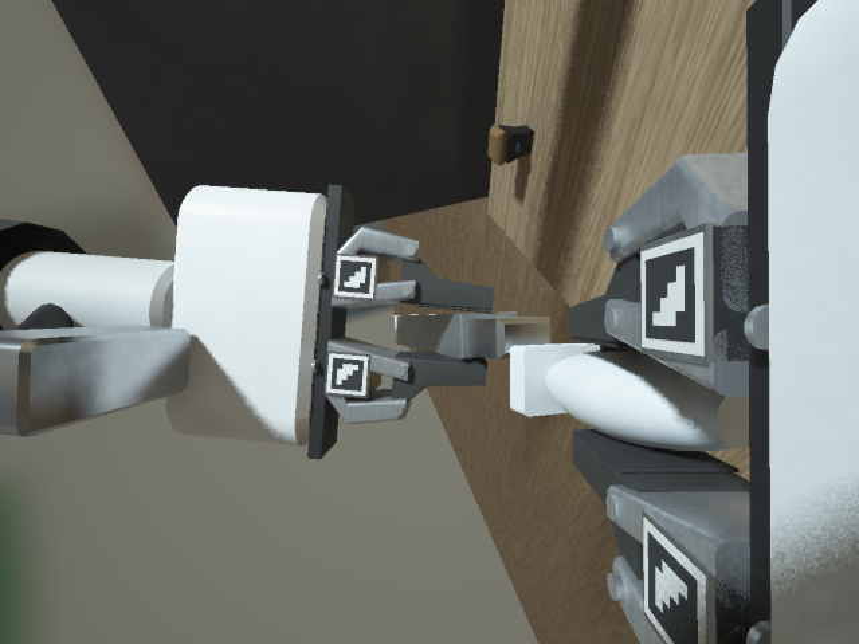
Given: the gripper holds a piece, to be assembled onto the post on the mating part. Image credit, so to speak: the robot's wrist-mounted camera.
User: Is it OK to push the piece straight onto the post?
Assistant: No. Shift the piece 1.14 cm toward the top of the picture and 0.93 cm toward the viewer. Then push it straight on.

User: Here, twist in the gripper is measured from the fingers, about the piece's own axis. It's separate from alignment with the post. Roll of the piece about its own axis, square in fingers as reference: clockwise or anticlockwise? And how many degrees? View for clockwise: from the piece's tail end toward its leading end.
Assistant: 0.0°

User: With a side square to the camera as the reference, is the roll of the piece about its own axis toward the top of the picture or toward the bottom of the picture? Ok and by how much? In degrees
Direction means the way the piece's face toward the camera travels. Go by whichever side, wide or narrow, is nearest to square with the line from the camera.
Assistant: 13.9° down
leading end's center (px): (547, 375)
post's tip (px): (527, 337)
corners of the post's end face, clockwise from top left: (504, 324), (548, 322), (549, 350), (505, 353)
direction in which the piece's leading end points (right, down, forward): [-0.31, -0.01, 0.95]
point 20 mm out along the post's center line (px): (566, 340)
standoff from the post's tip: 0.01 cm
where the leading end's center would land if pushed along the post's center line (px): (547, 375)
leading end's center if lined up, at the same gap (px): (527, 337)
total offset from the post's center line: 1.47 cm
